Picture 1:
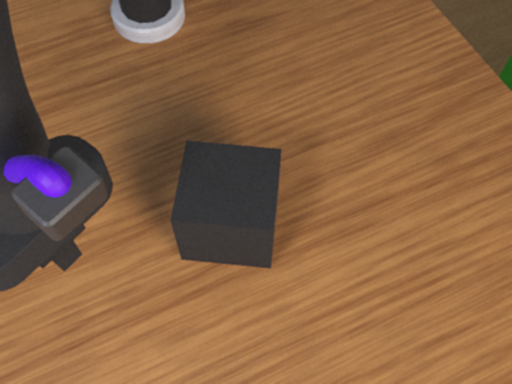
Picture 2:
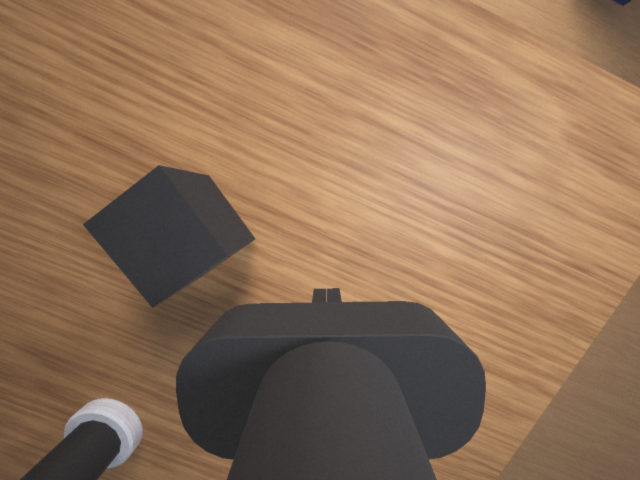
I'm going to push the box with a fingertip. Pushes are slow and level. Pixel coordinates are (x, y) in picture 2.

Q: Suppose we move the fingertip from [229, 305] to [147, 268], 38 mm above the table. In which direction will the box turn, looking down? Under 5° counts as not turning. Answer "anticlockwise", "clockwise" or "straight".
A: clockwise
